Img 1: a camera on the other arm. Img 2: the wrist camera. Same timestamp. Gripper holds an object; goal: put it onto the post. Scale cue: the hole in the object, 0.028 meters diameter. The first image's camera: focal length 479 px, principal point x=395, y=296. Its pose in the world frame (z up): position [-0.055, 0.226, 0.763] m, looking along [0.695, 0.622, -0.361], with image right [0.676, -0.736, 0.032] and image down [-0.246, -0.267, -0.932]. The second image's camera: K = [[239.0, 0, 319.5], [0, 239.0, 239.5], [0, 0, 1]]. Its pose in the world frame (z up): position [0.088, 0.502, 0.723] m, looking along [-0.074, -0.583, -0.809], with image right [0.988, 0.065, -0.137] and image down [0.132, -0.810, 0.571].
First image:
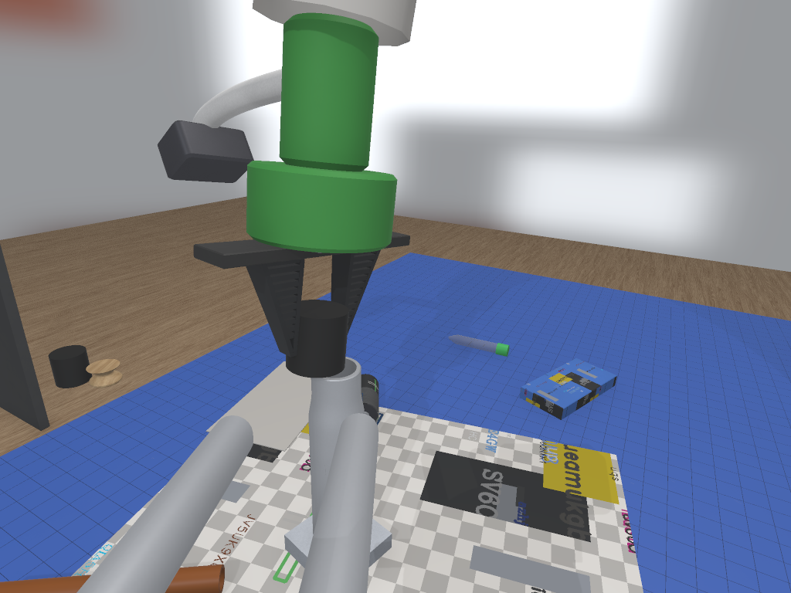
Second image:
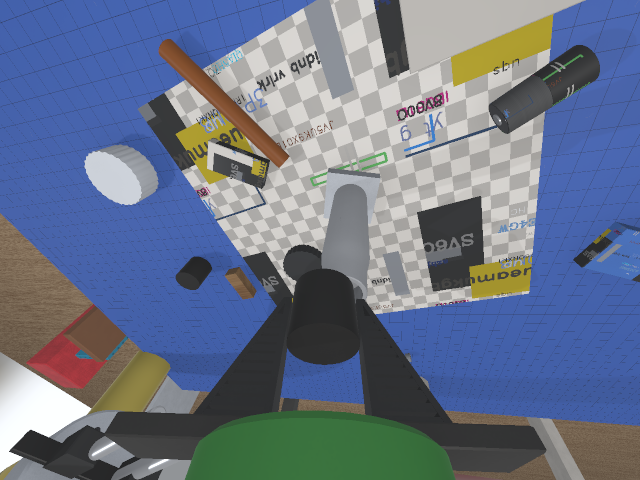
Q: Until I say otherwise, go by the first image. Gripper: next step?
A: Tilt the object's back end 5° to the left and 4° toward the viewer, pivoting on its leading end. Shift the object 10.9 mm to the right and 2.7 mm away from the viewer. Then slide it straight on.
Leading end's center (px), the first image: x=315, y=365
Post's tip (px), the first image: x=336, y=367
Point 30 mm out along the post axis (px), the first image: x=335, y=316
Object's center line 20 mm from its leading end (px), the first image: x=317, y=330
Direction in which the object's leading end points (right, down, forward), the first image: [-0.10, 0.96, 0.28]
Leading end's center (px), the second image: x=324, y=290
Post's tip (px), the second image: x=342, y=294
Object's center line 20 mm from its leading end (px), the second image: x=323, y=322
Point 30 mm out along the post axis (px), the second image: x=338, y=344
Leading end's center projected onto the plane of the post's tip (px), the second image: x=324, y=285
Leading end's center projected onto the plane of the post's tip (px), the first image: x=315, y=370
